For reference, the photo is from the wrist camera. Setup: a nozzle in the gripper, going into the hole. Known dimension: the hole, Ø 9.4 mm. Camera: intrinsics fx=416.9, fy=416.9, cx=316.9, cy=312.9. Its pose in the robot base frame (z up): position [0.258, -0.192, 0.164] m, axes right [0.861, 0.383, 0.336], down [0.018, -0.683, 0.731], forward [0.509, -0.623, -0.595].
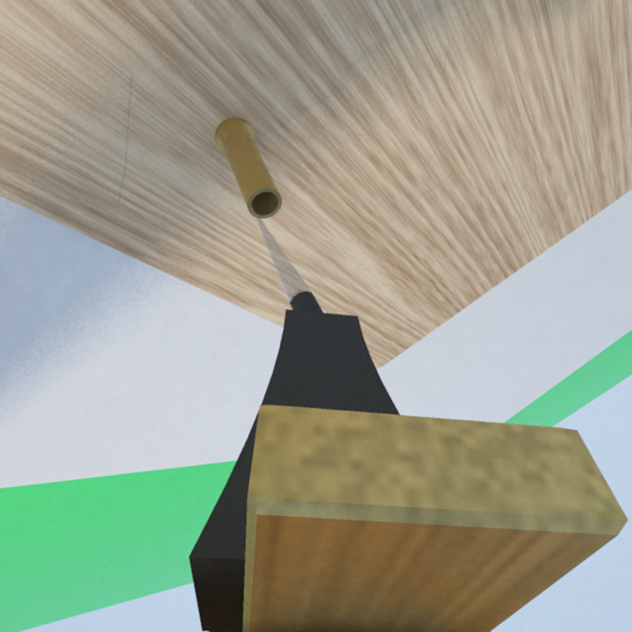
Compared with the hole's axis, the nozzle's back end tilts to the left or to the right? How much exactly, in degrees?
Right, 3 degrees
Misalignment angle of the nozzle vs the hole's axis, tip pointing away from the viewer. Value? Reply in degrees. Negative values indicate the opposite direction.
7
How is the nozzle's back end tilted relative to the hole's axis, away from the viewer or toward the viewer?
Toward
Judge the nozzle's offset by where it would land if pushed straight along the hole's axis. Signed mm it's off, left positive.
4.0 mm
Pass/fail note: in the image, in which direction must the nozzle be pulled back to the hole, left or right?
Right
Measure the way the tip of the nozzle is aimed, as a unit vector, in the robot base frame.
[0.03, -0.13, -0.99]
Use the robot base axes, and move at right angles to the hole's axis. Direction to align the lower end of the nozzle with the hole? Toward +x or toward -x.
+x
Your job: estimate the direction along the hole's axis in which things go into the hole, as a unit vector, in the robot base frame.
[0.00, 0.00, -1.00]
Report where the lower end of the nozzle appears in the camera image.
(258, 218)
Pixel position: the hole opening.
(265, 203)
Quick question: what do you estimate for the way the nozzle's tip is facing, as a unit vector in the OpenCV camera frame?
[-0.35, -0.64, 0.69]
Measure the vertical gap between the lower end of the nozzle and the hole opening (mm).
5.8 mm
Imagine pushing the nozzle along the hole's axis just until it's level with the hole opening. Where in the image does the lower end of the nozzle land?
(253, 208)
